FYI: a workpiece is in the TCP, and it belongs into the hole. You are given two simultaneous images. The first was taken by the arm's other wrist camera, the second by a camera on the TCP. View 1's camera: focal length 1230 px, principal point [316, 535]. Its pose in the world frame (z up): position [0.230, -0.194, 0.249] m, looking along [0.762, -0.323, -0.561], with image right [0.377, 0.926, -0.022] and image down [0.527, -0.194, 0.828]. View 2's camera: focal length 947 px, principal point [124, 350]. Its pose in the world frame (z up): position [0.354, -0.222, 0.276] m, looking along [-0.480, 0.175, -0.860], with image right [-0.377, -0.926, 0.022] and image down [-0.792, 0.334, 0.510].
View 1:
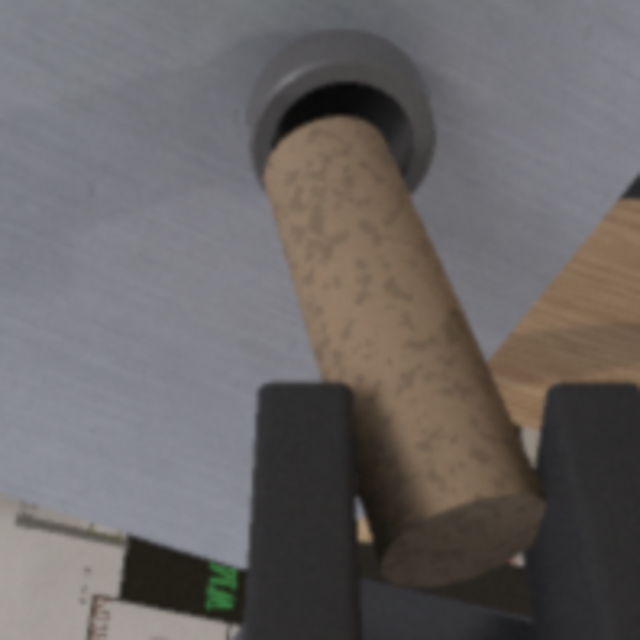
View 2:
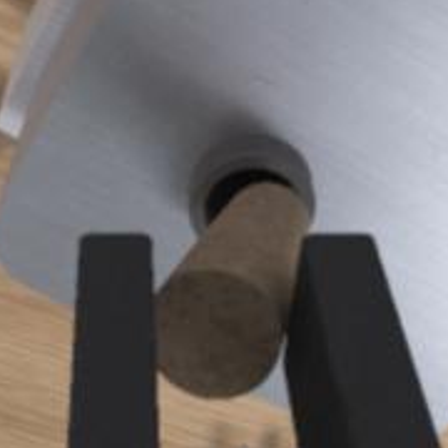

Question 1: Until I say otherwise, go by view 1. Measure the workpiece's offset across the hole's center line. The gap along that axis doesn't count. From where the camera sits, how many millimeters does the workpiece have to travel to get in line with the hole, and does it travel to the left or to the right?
2 mm, to the right

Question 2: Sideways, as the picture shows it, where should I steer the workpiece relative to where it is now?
Further right

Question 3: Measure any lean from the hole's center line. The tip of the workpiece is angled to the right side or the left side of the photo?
It is angled to the left side.

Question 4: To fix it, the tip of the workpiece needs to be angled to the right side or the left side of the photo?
It needs to be angled to the right side.

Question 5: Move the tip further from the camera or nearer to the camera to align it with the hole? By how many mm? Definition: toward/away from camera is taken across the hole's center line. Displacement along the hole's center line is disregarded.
0 mm

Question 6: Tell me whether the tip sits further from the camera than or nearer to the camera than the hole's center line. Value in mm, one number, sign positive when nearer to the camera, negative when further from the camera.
0

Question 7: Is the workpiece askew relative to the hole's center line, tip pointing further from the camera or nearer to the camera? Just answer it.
nearer

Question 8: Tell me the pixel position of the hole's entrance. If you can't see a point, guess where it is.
[343, 149]

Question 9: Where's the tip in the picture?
[325, 167]

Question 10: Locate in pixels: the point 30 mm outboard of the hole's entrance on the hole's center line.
[372, 353]

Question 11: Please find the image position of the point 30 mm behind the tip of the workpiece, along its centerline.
[426, 437]

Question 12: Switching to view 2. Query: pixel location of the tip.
[267, 225]

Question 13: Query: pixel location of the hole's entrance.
[252, 210]

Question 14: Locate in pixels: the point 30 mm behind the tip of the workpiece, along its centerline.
[228, 301]

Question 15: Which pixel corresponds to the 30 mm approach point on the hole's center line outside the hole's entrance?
[263, 347]

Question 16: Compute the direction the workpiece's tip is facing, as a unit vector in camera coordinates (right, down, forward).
[0.27, -0.39, 0.88]

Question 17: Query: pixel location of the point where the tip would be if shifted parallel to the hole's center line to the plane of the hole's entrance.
[265, 212]

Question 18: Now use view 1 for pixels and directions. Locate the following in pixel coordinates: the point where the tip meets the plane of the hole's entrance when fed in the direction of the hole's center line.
[322, 147]
